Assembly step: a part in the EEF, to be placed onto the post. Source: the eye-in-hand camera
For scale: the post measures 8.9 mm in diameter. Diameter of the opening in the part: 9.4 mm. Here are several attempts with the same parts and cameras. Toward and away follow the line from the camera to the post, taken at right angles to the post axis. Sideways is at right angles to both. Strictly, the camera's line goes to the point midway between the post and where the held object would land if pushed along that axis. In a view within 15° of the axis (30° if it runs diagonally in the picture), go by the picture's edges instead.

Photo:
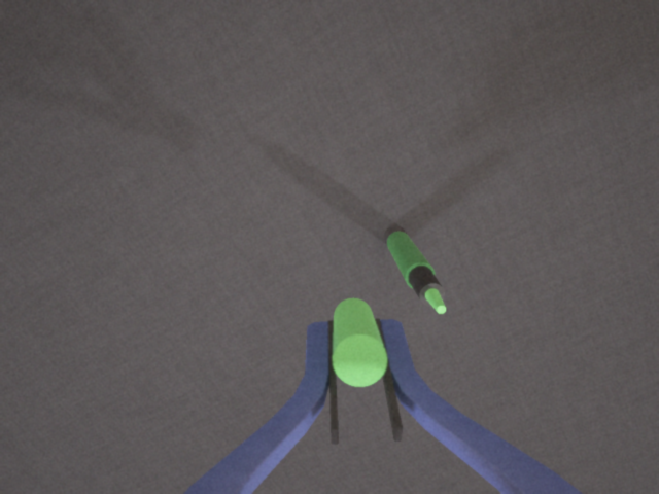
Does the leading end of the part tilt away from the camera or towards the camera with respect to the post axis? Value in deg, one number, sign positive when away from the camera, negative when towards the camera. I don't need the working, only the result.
12.0
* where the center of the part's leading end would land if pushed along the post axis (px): (352, 314)

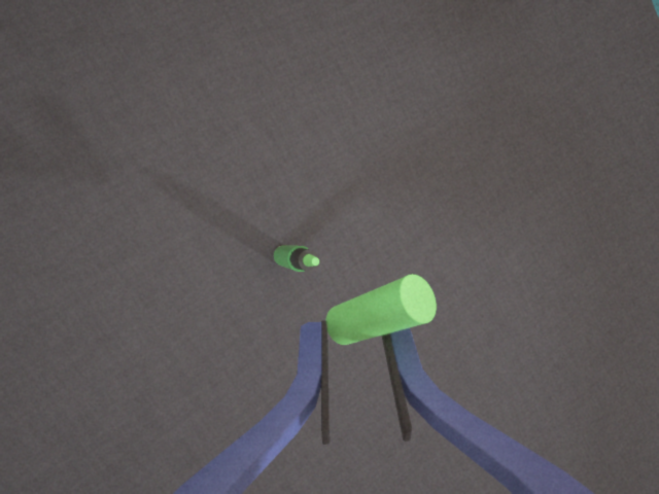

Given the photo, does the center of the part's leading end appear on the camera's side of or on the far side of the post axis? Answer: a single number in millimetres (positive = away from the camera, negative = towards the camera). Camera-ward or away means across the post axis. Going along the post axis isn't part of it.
9

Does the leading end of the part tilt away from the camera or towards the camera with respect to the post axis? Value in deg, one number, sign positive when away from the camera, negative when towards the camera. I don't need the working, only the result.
-8.7
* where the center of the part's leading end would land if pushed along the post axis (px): (320, 310)

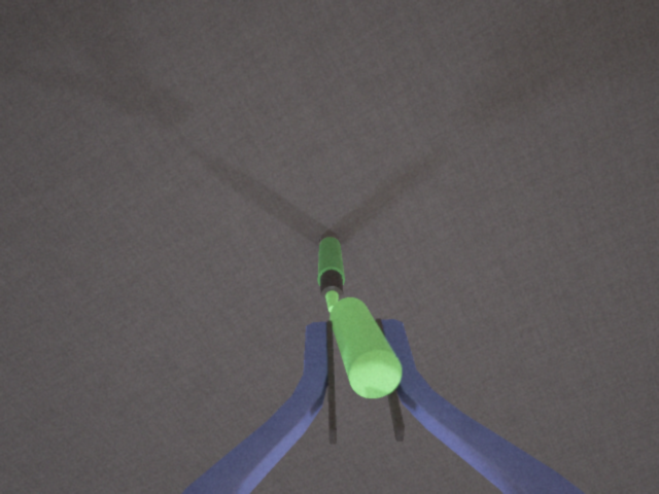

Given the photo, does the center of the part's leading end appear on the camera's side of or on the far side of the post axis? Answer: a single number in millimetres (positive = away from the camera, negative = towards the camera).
-5

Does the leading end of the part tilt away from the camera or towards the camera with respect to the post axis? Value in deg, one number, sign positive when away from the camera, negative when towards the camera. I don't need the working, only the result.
4.6
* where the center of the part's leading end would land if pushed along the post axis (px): (346, 294)

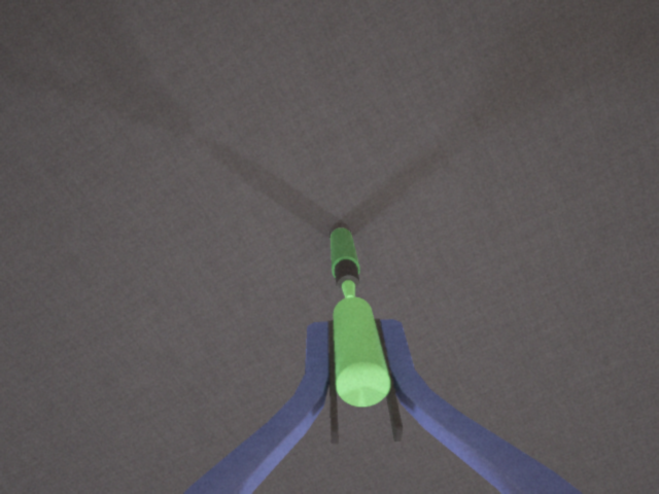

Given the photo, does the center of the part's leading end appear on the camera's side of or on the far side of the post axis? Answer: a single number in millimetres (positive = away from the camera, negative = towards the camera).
0

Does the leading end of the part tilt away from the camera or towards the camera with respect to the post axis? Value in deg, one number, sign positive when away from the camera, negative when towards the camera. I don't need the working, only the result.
0.0
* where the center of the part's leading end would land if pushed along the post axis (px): (350, 299)

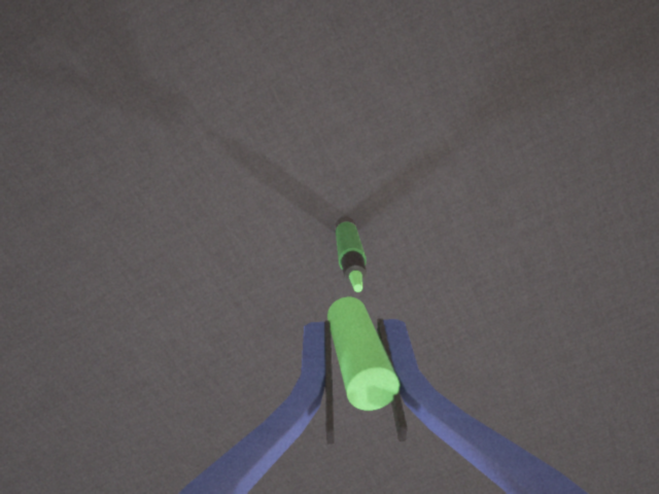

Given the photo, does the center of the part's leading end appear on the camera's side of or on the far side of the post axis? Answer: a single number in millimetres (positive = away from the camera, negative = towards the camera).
1

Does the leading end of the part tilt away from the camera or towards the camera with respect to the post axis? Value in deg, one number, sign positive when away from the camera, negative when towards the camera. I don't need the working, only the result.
-4.2
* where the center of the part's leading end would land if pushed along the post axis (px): (344, 293)

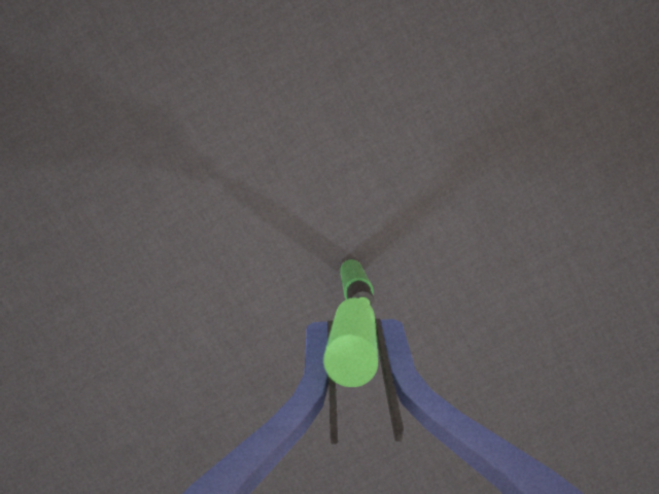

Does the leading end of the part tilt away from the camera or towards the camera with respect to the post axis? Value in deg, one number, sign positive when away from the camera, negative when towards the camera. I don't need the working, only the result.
2.4
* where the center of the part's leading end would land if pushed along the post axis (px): (354, 314)

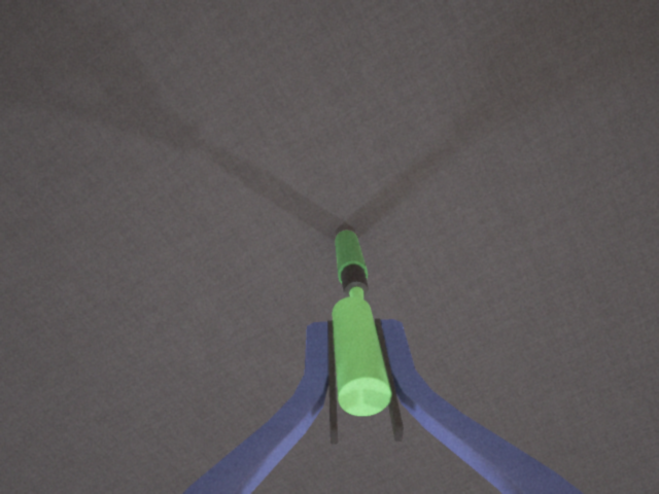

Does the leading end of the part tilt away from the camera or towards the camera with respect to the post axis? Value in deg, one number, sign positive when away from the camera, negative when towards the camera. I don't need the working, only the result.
-7.5
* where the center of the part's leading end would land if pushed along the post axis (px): (350, 308)

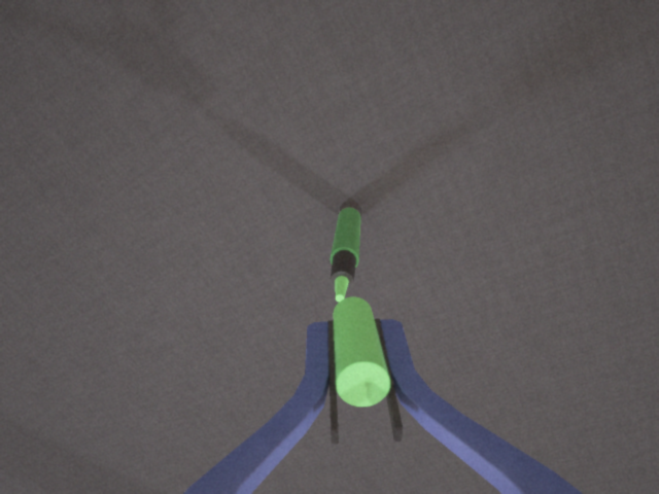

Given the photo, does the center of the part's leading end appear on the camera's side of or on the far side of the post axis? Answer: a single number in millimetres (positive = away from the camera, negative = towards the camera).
-1

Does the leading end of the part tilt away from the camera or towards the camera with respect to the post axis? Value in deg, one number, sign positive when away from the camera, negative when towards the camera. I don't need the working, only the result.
9.3
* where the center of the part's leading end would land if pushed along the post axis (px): (353, 296)
